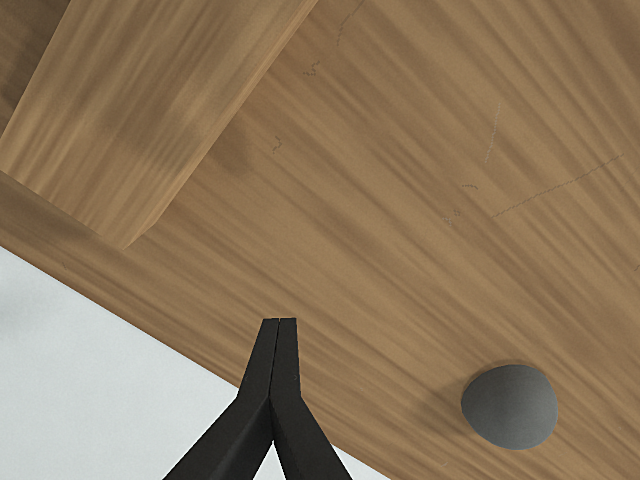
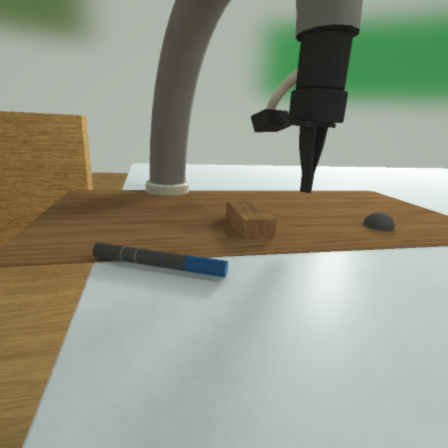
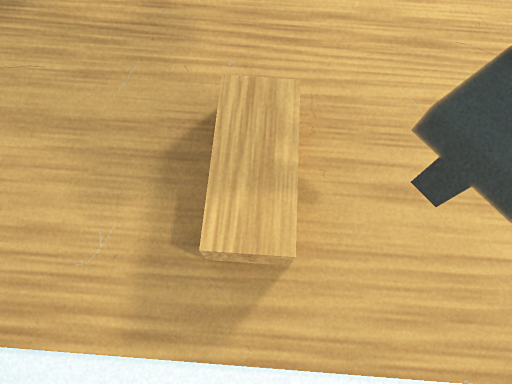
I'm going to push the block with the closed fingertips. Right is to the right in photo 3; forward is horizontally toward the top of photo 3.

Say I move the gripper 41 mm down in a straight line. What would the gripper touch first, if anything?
Nothing
